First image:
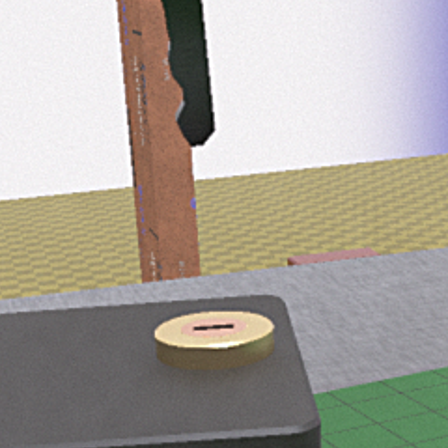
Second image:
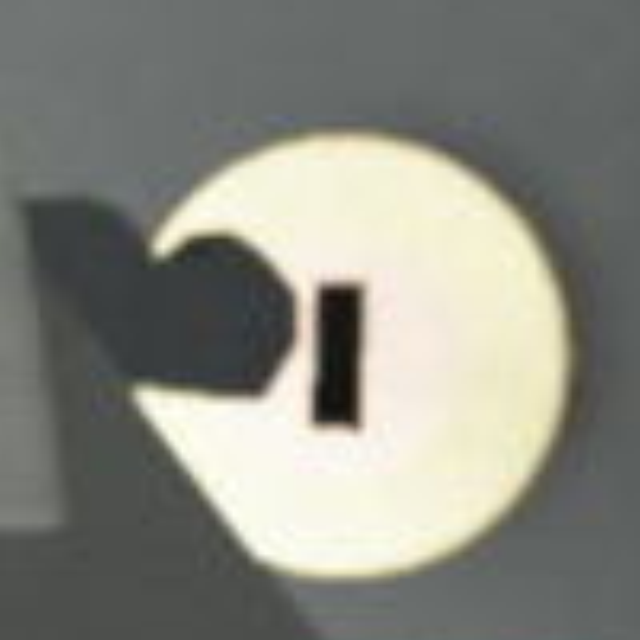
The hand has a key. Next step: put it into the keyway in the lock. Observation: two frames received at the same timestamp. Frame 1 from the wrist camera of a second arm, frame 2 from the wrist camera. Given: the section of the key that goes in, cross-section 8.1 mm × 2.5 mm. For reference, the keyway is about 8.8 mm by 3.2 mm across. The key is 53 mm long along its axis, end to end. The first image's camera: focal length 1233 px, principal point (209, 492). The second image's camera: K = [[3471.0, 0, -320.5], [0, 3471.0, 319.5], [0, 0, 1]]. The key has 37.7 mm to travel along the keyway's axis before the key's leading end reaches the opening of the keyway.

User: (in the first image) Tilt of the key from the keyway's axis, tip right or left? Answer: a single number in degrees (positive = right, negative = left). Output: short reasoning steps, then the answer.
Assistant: Tip at (196, 143)
20 mm back along its center line: (185, 48)
If it were straight, that would be at (189, 38)
The difference has a component of 4.3 px left
At about 5.19 px/mm, that's 4.3 / 5.19 = 0.8 mm
Its rear end leans asin(0.8 / 20) = 2° that way, so its tip points right
So: +2
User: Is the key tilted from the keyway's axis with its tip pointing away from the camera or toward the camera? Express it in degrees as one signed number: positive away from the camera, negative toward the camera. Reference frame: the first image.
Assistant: +20
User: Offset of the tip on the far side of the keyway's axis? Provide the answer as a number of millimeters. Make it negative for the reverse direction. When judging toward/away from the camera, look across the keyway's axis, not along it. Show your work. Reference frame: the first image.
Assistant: Tip at (196, 143), keyway at (213, 327)
Gap along the axis ≈ 37.7 mm
Pushed straight in, it lands at (209, 324)
Its miss has a component of 3.5 px away from the camera
Scale that way ≈ 1.33 px/mm
Offset = 3.5 / 1.33 = 2.6 mm
So: +2.6
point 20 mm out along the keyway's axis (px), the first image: (207, 233)
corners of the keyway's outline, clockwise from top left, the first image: (193, 326), (234, 323), (234, 328), (193, 331)
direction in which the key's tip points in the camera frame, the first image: [0.10, 0.71, 0.70]
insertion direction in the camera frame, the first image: [0.07, 0.91, 0.41]
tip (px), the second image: (276, 320)
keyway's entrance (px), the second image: (338, 355)
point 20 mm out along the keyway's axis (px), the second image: (280, 346)
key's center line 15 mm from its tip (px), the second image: (104, 290)
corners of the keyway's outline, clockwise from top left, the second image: (312, 277), (369, 279), (363, 434), (306, 431)
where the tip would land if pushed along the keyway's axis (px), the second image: (385, 342)
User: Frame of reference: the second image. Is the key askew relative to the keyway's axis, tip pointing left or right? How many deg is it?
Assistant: right, 20°
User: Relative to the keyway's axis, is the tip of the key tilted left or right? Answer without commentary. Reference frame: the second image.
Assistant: right
